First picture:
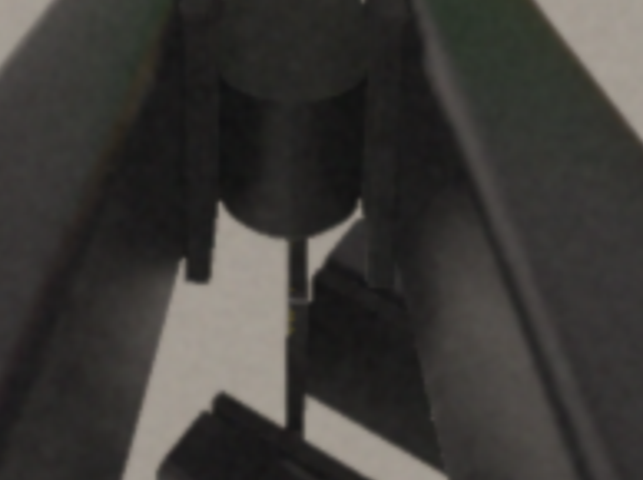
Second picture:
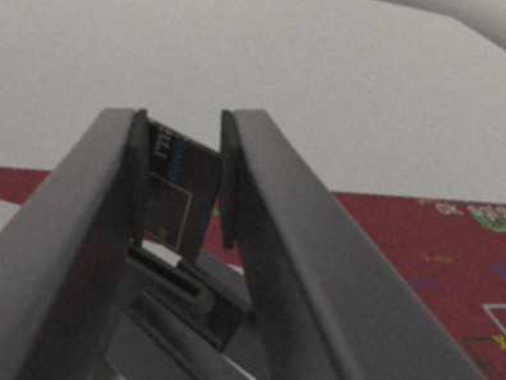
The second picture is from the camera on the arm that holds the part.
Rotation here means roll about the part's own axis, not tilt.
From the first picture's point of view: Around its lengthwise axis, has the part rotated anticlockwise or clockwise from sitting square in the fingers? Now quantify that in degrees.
Anticlockwise, 33°
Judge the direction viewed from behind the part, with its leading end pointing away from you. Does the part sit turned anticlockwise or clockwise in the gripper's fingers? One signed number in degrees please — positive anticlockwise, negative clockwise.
-33
